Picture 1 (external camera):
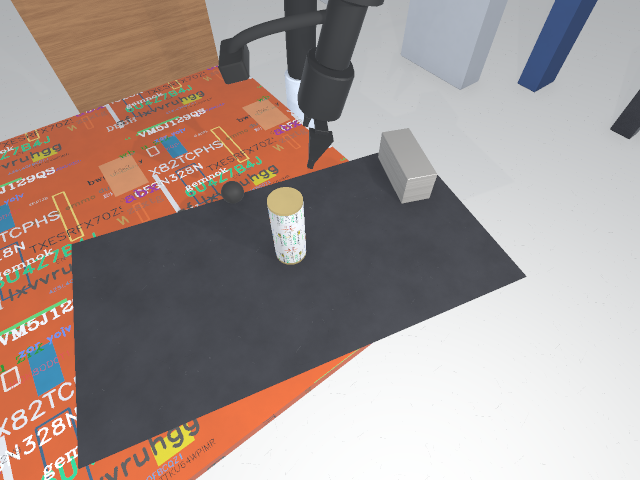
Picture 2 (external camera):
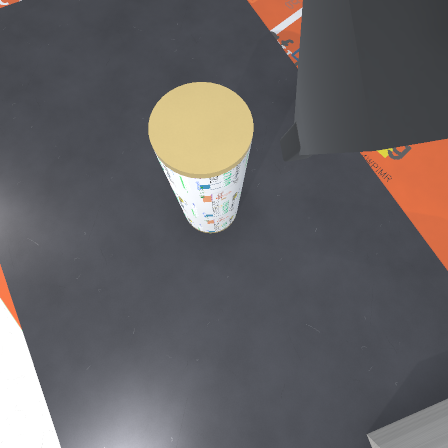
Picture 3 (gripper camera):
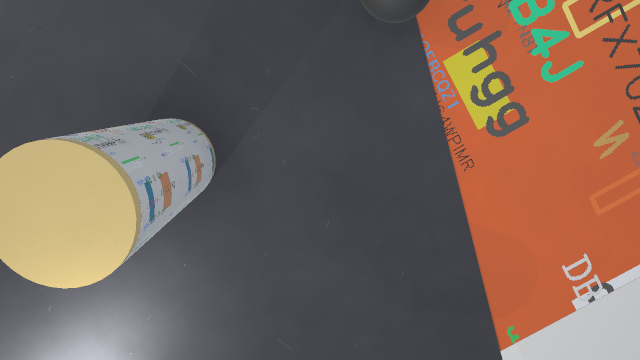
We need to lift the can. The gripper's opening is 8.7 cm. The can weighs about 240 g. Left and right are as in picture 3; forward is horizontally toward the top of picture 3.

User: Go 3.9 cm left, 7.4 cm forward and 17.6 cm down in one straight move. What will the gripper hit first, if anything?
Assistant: The can
